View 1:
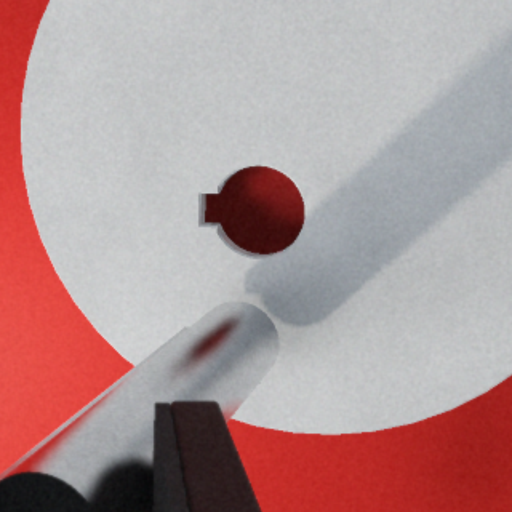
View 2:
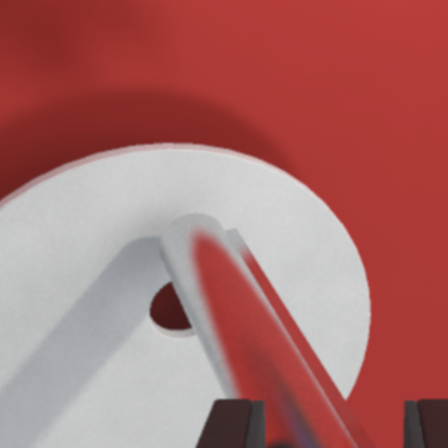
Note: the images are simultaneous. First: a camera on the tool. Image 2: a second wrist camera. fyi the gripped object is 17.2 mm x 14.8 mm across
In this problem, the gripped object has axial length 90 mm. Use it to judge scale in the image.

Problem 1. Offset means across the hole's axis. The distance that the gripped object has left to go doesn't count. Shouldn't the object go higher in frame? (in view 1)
Yes
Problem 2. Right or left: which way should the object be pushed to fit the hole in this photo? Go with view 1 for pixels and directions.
It should be pushed to the right.
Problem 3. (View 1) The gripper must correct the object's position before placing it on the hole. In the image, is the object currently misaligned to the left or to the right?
To the left
